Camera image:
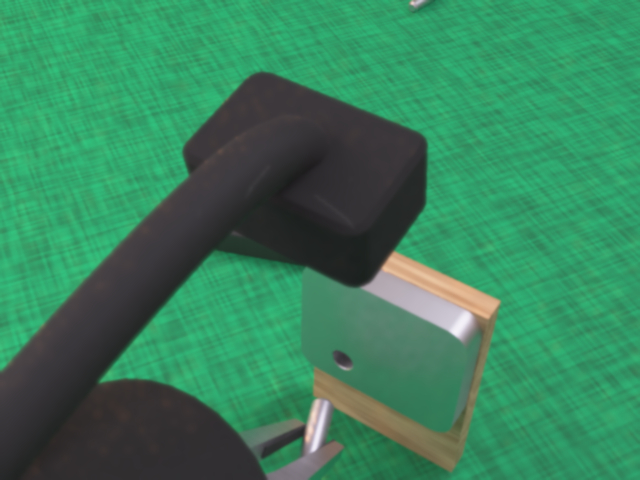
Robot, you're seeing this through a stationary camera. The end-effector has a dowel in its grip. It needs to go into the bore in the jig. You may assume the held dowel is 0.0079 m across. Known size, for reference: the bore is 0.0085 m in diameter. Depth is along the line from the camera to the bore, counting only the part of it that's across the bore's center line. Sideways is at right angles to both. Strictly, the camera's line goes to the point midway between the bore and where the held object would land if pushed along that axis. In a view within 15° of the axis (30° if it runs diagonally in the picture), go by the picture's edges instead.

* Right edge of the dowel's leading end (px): x=330, y=404
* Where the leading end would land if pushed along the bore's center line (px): x=350, y=369
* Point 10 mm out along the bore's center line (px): x=327, y=378
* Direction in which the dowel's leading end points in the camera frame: [0.23, -0.76, 0.61]
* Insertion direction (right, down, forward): [0.55, -0.58, 0.61]
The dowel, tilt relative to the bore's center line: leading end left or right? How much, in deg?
Left, 21.1 degrees
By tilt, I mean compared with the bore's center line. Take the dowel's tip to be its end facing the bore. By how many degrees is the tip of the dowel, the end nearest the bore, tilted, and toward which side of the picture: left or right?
21.1° to the left
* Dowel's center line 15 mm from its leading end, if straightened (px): x=299, y=432
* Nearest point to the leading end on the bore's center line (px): x=316, y=392
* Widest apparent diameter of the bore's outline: 24 px
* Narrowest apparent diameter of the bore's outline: 13 px
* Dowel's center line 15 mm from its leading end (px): x=314, y=440
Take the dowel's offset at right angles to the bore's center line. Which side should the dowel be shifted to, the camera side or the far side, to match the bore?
The camera side, 1.5 mm.
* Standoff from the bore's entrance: 1.70 cm
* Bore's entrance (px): x=342, y=360
